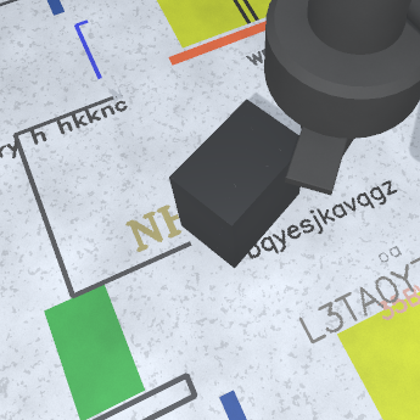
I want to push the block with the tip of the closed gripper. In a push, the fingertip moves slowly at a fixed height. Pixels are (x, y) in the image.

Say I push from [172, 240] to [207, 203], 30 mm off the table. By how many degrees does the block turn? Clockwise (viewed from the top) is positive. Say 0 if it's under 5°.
12
